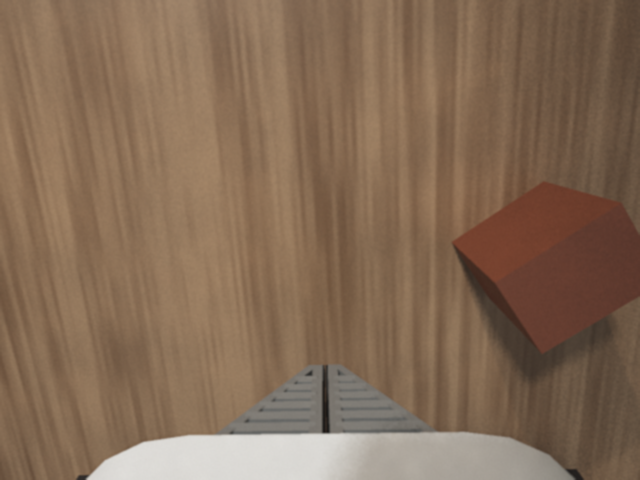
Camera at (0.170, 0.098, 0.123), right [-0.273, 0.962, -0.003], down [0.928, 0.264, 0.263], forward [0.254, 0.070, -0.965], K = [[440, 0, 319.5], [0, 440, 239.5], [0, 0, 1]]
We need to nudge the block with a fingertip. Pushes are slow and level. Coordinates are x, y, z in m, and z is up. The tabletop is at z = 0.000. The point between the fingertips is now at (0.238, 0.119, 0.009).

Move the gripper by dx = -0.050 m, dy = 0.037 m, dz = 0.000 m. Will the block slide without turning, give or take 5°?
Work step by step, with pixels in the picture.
The push goes from (325, 371) to (509, 245).
In the picture, it goes mostly right.
The center of mass is at (542, 258). Projected to the push's height, it's at (530, 250).
The push's line passes above the center of mass.
Pushing right, above the center of mass, turns it clockwise.
Answer: No
